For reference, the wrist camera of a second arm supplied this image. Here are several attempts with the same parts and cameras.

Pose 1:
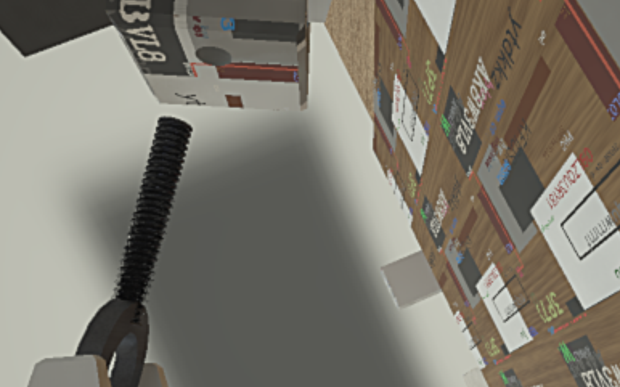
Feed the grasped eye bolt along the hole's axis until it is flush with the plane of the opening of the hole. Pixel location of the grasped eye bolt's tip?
(181, 54)

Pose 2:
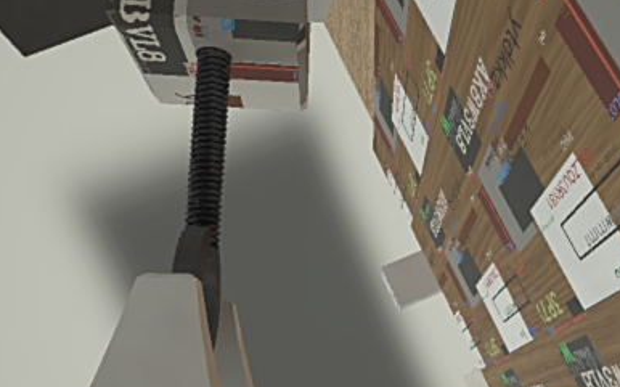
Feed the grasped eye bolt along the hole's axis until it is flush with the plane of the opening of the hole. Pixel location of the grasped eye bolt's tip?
(214, 56)

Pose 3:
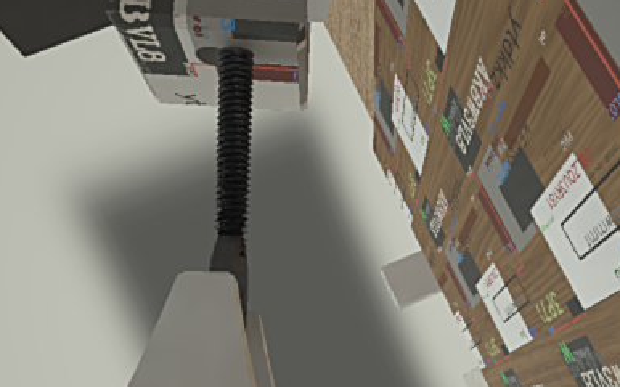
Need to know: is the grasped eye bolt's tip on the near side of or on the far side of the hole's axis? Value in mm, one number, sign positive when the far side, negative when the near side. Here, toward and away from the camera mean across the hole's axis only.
-4.5
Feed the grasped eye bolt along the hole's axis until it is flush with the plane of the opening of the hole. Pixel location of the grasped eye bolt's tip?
(237, 46)

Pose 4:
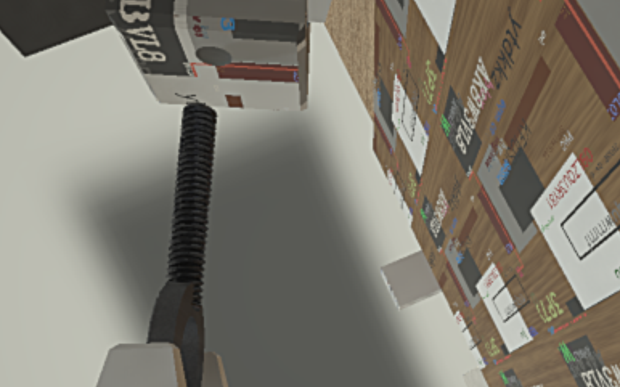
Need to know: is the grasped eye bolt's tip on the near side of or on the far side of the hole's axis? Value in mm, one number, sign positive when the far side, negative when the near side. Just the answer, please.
0.7
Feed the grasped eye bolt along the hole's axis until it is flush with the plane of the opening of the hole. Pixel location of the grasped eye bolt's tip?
(204, 57)
